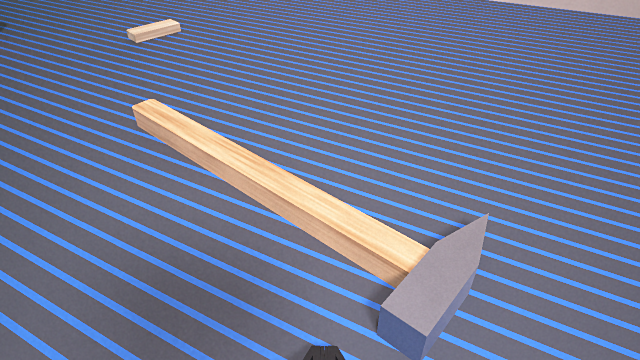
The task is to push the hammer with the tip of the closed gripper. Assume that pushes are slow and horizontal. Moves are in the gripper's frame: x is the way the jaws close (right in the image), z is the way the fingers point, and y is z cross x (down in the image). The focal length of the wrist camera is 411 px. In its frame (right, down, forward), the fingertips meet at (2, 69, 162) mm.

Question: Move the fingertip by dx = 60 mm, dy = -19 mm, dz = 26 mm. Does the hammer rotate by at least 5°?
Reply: Yes
